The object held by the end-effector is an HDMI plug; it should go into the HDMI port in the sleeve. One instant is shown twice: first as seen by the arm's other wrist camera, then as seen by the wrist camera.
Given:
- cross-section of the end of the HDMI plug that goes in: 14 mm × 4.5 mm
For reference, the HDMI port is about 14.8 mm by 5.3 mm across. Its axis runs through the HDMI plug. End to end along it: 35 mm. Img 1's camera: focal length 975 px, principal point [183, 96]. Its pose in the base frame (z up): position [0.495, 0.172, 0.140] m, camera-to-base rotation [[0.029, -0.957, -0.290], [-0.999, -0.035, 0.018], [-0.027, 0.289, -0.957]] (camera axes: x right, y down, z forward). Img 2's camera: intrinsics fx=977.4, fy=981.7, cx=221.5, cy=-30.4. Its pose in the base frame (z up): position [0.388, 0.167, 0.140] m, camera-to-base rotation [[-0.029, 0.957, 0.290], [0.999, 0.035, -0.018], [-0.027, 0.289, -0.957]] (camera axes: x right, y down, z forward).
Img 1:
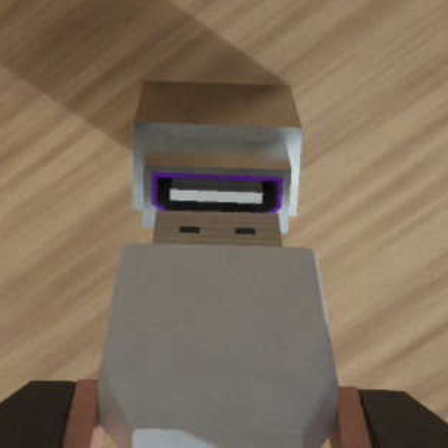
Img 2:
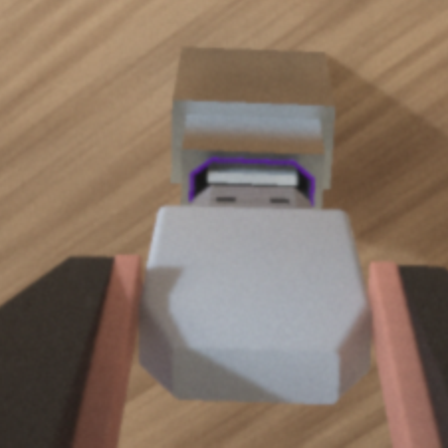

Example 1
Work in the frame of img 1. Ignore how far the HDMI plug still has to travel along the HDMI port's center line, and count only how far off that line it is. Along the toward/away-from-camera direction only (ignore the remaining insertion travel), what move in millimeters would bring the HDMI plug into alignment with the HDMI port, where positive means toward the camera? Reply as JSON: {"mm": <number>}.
{"mm": 0.8}

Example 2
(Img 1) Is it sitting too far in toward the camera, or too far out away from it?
Too far out away from it
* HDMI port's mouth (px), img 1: [216, 199]
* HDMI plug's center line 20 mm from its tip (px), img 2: [253, 286]

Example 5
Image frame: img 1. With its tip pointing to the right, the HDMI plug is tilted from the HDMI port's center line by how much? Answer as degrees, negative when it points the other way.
0
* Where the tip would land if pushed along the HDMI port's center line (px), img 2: [252, 176]
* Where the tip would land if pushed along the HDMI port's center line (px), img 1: [216, 204]
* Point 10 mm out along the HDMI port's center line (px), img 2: [252, 225]
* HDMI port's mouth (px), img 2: [252, 182]
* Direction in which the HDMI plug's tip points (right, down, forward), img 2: [0.02, -0.17, 0.99]
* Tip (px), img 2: [252, 203]
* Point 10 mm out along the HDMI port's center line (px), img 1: [216, 233]

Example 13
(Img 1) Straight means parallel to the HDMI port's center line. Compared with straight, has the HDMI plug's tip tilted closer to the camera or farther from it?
Closer to the camera.

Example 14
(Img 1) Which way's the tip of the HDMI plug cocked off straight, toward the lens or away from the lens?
Toward
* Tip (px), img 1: [216, 227]
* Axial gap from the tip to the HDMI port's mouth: 6.6 mm
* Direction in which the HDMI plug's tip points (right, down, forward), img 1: [0.03, -0.40, 0.91]
